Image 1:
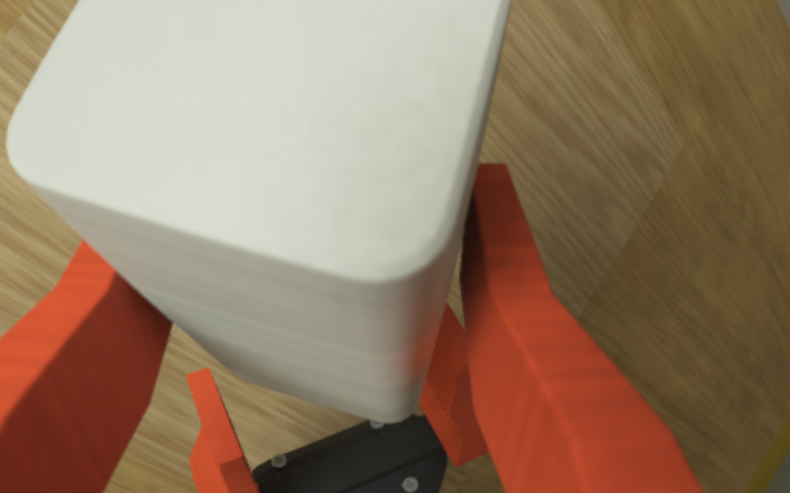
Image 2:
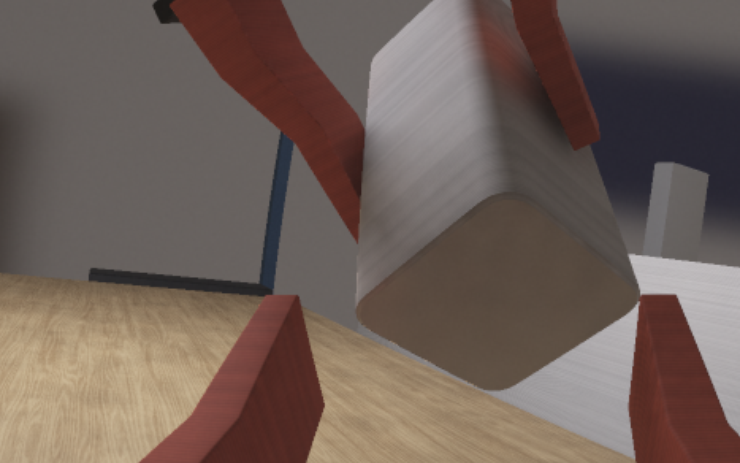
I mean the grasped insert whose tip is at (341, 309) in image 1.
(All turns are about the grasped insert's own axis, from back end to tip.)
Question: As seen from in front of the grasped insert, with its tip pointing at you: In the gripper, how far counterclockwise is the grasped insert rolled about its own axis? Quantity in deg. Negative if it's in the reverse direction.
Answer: 16
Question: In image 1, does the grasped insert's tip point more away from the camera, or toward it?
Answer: away
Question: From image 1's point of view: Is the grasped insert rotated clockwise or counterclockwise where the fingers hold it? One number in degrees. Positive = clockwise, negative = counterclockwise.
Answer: 16
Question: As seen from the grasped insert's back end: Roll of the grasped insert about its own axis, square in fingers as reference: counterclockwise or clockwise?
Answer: clockwise
